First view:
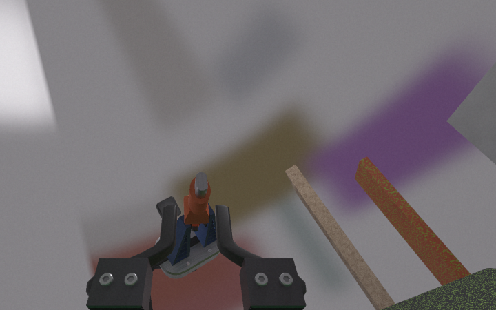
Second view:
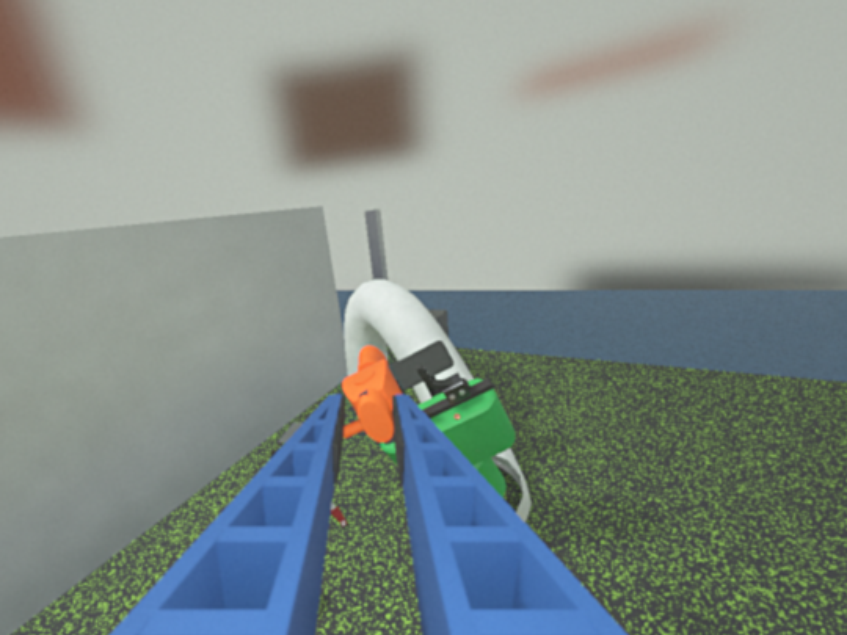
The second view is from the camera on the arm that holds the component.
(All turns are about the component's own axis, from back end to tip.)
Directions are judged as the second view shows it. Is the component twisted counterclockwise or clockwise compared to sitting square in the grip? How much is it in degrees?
counterclockwise, 27.3°
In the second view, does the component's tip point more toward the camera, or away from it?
away
